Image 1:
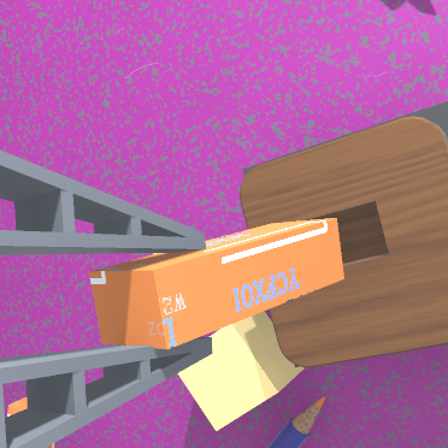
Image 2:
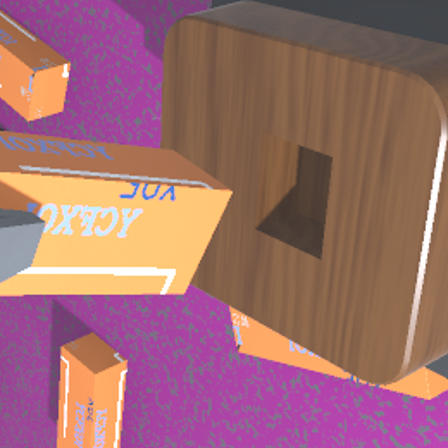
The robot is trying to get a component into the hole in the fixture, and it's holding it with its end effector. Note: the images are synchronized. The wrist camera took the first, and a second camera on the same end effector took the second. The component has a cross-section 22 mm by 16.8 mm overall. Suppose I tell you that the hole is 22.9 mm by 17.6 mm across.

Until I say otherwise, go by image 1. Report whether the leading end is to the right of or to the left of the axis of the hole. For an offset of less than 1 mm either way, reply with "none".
Left
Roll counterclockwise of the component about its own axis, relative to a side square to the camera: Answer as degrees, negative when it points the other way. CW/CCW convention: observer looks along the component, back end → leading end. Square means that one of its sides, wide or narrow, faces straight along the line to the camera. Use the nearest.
-13
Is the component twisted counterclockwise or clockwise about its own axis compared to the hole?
Clockwise
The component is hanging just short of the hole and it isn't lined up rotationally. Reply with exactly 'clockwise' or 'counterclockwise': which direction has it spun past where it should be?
clockwise
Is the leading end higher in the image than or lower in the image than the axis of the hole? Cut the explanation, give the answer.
Lower
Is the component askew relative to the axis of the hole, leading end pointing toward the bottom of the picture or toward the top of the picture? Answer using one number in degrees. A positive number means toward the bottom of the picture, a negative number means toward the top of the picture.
-6
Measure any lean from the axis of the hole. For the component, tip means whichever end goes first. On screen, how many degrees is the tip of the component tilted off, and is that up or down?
6°, up
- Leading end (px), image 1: (306, 250)
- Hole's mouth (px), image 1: (346, 237)
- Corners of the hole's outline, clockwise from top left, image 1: (305, 220), (375, 200), (389, 255), (319, 272)
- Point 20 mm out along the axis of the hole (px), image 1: (331, 243)
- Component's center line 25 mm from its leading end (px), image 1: (250, 268)
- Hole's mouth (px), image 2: (291, 195)
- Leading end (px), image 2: (178, 221)
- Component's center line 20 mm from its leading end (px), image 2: (101, 217)
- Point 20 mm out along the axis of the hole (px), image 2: (221, 223)
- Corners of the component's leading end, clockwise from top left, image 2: (173, 149), (233, 191), (184, 293), (130, 248)
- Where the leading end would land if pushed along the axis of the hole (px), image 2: (293, 176)
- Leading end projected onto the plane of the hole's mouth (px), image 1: (333, 240)
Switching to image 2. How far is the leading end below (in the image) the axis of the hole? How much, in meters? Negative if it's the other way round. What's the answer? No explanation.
-0.003
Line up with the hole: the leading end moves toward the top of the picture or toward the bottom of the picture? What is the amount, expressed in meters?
0.003 m down
